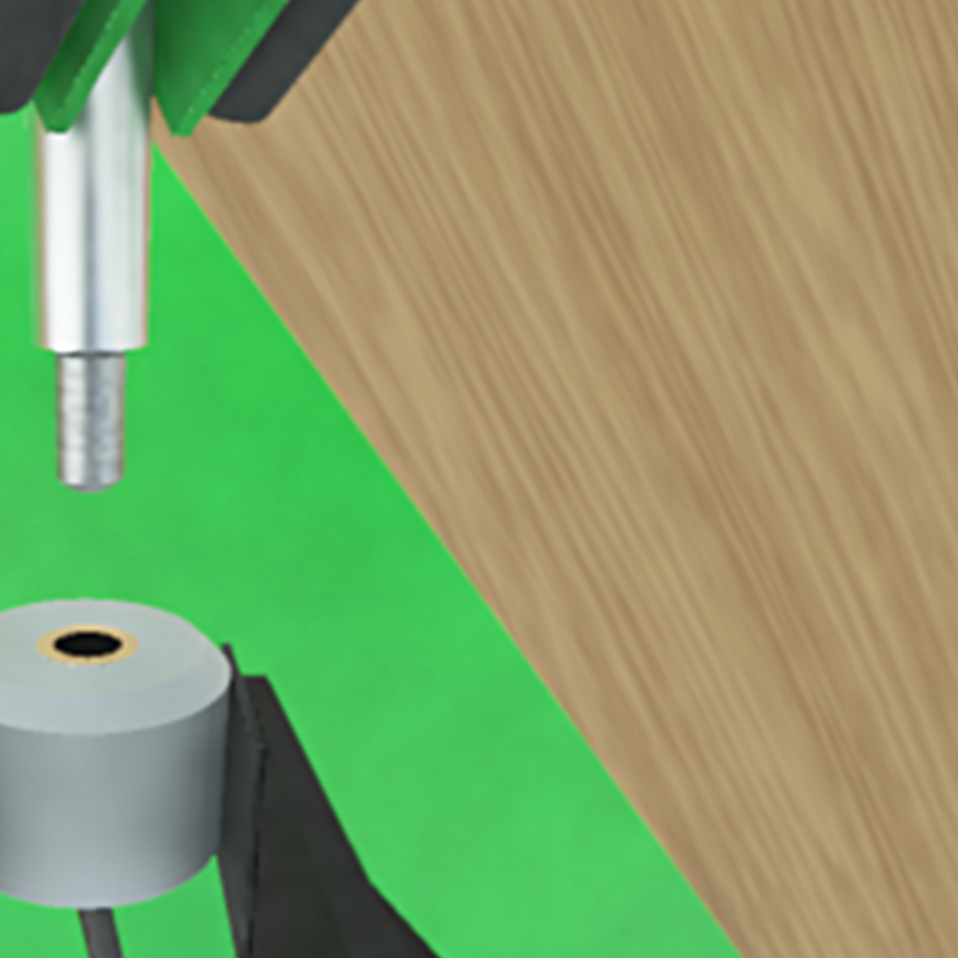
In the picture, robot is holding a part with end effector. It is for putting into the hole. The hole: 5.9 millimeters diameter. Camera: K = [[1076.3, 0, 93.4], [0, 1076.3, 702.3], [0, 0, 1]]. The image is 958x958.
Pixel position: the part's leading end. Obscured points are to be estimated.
(89, 485)
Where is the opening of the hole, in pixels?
(87, 644)
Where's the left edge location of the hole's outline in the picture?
(51, 644)
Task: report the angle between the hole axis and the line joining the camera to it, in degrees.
67°
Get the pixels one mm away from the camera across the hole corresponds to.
4.7
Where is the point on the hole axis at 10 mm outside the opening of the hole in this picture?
(87, 528)
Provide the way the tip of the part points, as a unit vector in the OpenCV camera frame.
[0.00, 0.90, 0.44]
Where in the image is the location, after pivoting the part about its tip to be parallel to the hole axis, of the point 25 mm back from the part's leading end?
(89, 132)
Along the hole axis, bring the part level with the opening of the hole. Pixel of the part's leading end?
(89, 633)
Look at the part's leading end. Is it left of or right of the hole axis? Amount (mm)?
0 mm
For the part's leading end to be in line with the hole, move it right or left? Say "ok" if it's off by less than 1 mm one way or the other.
ok
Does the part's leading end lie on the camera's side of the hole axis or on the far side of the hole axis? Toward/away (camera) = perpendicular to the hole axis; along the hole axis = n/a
Far side
